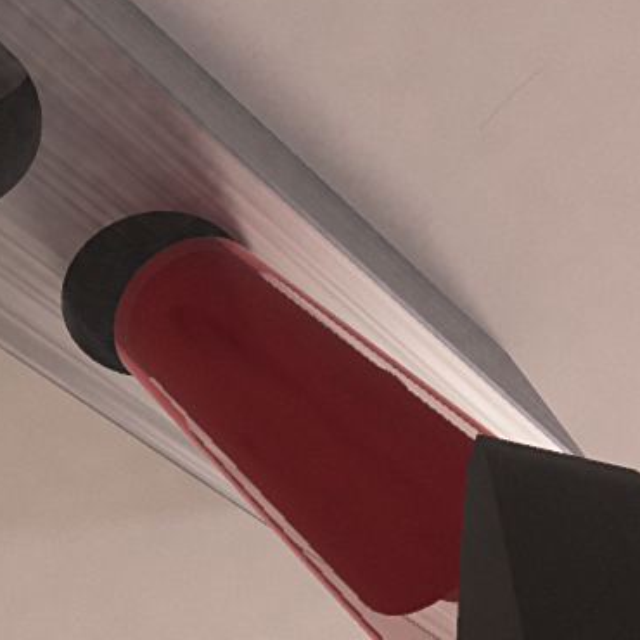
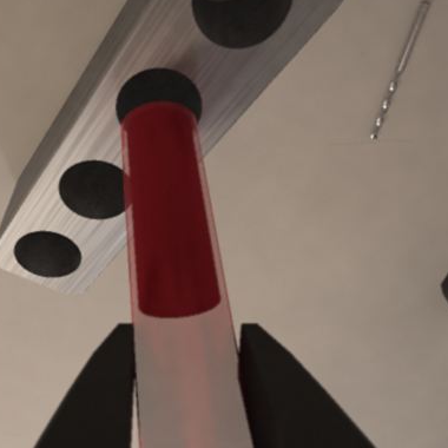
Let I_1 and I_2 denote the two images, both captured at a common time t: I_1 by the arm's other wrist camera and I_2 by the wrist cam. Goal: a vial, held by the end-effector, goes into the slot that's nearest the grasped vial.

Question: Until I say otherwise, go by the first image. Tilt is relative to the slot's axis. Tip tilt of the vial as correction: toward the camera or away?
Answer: As correction, the tip should be tilted 2° away from the camera.

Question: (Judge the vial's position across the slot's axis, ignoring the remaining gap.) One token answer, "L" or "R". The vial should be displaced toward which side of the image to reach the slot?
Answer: L

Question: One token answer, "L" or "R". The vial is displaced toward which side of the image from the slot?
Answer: R

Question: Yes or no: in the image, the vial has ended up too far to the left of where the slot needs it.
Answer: No

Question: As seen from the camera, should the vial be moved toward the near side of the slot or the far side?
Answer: near

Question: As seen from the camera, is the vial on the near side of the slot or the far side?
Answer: far

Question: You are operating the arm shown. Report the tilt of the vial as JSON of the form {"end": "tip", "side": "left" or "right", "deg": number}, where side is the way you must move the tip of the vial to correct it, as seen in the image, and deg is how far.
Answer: {"end": "tip", "side": "right", "deg": 18}

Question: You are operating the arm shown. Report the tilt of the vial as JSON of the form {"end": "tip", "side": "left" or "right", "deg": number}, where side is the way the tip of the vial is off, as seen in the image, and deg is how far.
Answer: {"end": "tip", "side": "left", "deg": 18}
